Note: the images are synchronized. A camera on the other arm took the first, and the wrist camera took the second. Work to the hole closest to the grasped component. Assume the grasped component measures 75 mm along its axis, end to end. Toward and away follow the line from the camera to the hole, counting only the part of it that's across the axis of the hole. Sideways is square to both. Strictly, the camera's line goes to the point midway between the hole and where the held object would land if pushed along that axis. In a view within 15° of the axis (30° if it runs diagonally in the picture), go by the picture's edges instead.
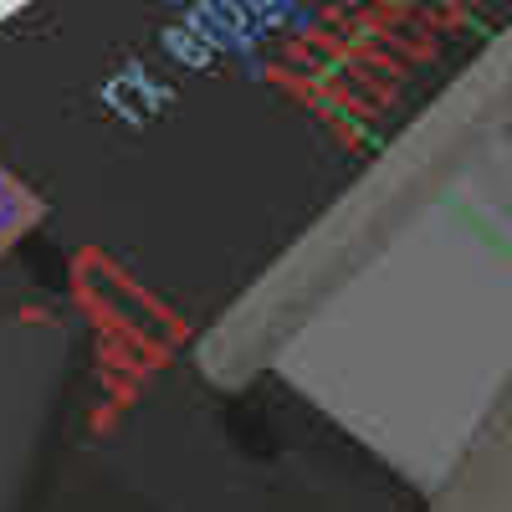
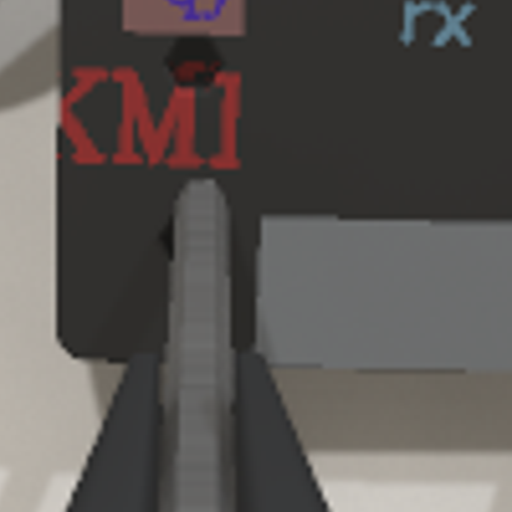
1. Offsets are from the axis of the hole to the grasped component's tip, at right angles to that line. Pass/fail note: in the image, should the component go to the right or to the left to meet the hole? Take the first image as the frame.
To the right
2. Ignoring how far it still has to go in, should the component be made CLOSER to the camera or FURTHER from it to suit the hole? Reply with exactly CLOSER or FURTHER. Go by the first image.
CLOSER
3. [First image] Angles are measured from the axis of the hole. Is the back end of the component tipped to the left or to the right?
right
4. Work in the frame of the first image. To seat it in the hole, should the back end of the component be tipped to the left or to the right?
left
